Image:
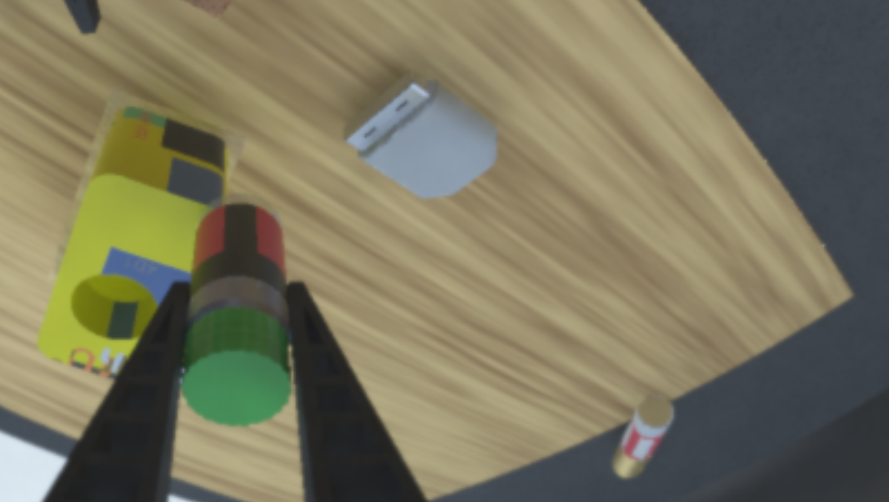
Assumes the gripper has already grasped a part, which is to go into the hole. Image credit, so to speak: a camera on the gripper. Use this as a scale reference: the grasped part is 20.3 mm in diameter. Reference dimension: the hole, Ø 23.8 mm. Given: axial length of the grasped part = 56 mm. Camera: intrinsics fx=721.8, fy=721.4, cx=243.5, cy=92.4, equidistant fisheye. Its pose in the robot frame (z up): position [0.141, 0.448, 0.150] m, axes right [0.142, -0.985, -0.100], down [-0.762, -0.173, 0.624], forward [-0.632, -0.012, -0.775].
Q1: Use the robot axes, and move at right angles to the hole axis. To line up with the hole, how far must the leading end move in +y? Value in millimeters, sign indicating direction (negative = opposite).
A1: 28.1
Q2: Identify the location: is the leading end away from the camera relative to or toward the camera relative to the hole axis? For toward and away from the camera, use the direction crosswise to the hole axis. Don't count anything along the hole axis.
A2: Toward
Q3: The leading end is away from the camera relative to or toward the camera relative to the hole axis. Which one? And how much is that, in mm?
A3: Toward, 33.3 mm
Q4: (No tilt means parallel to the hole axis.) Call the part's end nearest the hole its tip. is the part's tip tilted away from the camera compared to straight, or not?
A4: yes
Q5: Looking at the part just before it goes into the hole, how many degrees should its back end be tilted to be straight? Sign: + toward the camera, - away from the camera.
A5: -3°
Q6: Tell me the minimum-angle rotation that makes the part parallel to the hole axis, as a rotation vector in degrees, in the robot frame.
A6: [1, -3, 0]
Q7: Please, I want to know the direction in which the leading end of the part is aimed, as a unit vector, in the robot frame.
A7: [-0.32, 0.05, -0.95]
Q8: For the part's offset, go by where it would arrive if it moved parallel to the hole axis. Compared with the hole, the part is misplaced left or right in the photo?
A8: Right
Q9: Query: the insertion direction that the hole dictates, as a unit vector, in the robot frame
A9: [-0.26, 0.06, -0.96]
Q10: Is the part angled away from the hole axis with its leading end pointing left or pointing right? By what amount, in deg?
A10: Right, 1°
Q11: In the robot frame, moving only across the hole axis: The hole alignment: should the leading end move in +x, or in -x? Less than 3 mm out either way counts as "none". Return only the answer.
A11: -x
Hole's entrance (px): (114, 308)
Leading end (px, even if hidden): (239, 226)
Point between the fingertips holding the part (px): (238, 292)
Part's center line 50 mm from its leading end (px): (237, 369)
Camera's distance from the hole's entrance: 19.5 cm
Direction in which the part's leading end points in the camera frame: [0.00, -0.36, 0.93]
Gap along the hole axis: 1.6 mm
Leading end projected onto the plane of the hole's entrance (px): (239, 222)
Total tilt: 4°
